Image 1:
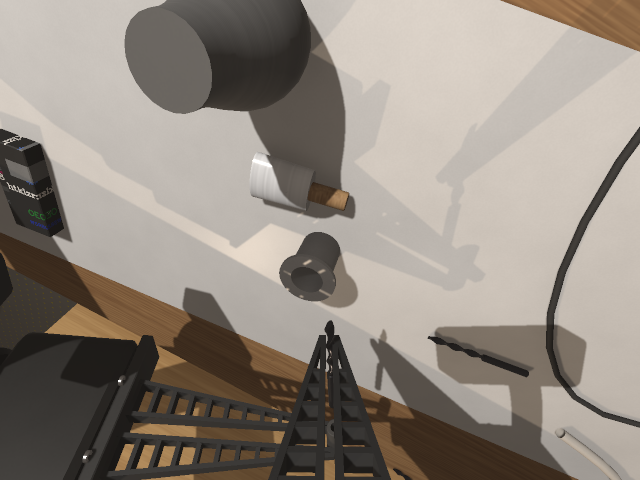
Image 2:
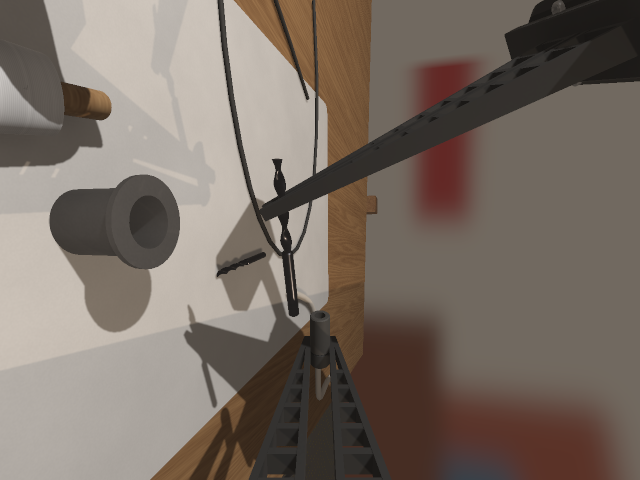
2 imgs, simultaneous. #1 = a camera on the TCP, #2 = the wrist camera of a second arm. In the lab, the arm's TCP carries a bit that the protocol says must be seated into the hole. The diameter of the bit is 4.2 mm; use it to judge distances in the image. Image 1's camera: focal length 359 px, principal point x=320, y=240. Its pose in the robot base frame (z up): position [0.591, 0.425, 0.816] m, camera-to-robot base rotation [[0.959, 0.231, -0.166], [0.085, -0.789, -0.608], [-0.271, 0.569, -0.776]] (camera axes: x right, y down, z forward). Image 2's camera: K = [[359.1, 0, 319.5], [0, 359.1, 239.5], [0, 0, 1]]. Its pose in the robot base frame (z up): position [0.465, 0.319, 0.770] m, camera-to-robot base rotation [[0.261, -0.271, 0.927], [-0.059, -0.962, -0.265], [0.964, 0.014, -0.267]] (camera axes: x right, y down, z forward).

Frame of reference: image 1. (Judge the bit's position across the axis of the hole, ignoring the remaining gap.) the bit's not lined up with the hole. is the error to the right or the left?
to the left

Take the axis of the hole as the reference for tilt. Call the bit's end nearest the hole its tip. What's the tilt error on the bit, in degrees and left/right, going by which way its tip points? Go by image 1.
2° right

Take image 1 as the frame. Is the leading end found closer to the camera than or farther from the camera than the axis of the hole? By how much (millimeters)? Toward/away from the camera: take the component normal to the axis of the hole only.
Farther, 10 mm

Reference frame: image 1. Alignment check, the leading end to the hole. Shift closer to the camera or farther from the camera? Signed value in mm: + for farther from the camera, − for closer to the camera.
-10

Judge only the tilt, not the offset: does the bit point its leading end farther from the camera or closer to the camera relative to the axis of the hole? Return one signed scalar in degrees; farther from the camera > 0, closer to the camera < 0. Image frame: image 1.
-4

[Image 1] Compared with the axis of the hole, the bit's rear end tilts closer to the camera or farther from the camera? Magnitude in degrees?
Farther, 4 degrees

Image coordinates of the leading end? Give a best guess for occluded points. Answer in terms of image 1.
x=333, y=404

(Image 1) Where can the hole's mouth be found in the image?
x=335, y=427

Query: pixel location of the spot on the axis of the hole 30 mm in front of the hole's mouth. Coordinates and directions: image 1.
x=335, y=397

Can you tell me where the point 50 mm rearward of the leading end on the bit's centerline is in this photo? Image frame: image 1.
x=329, y=341

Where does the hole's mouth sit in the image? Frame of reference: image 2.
x=319, y=315

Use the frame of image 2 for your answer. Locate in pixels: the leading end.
x=294, y=314

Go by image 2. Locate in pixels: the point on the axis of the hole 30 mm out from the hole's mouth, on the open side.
x=319, y=245

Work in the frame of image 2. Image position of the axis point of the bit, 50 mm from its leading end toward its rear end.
x=280, y=192

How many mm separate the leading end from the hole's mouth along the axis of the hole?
1 mm

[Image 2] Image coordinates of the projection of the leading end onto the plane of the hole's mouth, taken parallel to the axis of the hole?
x=294, y=316

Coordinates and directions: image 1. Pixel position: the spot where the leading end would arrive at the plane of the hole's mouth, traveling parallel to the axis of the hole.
x=333, y=405
